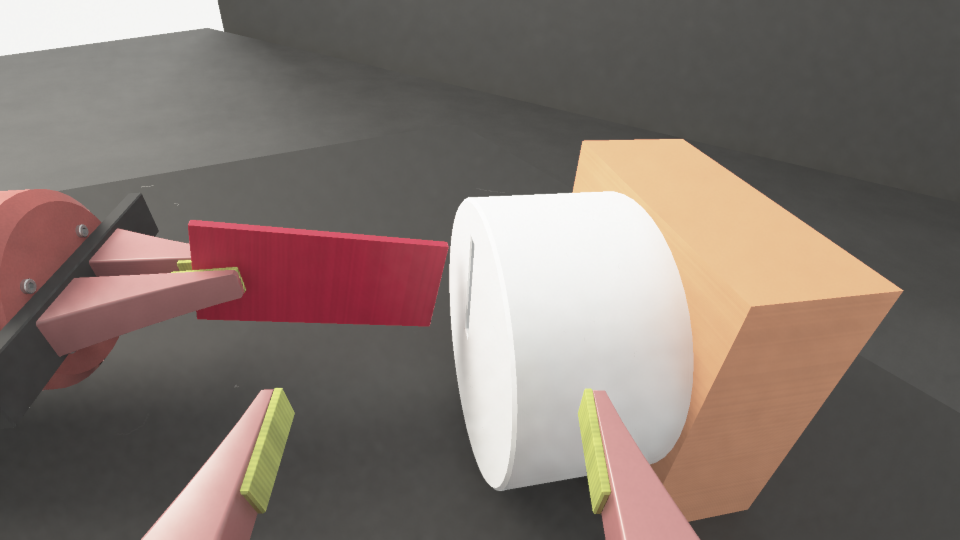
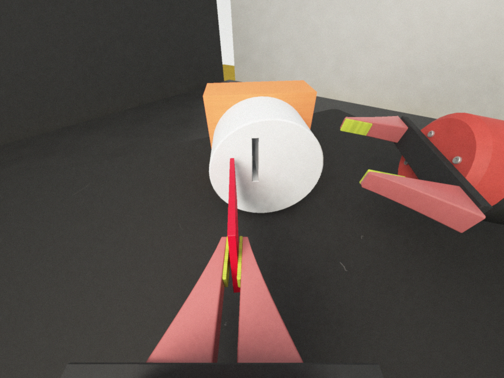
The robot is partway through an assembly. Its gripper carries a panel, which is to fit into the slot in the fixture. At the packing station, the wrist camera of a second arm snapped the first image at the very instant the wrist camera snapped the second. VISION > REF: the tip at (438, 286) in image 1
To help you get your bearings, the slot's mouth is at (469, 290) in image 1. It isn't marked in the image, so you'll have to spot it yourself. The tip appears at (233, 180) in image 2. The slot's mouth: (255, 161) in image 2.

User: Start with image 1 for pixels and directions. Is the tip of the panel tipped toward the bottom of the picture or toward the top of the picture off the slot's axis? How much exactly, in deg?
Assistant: down, 7.7°

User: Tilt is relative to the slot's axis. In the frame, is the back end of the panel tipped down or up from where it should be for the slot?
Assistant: up

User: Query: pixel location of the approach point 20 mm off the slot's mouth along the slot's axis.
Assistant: (417, 294)

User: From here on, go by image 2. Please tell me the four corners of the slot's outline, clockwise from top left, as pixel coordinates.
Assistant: (251, 138), (258, 138), (258, 181), (252, 181)

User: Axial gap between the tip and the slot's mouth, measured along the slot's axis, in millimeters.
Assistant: 8.8 mm

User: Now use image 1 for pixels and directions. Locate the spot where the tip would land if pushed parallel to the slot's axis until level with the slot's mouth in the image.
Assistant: (458, 284)

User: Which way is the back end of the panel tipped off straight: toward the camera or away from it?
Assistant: The back end is tipped toward the camera.

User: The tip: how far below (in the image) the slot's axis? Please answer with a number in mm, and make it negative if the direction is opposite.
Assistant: -2.7

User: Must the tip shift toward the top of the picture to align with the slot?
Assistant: no

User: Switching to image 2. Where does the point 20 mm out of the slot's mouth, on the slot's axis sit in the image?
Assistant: (257, 174)

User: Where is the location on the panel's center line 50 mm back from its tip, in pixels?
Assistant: (234, 214)

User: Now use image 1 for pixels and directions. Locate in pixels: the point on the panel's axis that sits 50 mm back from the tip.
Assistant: (316, 279)

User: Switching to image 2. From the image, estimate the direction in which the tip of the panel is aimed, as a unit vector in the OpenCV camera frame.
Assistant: [-0.09, -0.50, 0.86]

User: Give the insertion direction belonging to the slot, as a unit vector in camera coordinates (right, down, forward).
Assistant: [-0.09, -0.65, 0.76]

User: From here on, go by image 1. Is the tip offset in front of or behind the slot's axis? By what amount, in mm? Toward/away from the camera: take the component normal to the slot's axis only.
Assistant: behind, 24.2 mm

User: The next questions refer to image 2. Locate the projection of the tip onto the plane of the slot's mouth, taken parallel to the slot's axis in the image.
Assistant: (233, 174)

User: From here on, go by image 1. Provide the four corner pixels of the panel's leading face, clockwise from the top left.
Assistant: (447, 241), (448, 246), (429, 326), (428, 321)

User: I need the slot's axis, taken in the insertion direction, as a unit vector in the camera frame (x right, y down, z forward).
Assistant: [0.97, -0.07, 0.21]

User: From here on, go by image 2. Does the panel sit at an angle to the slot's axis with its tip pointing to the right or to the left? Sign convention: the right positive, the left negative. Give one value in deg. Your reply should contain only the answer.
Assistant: -0.6
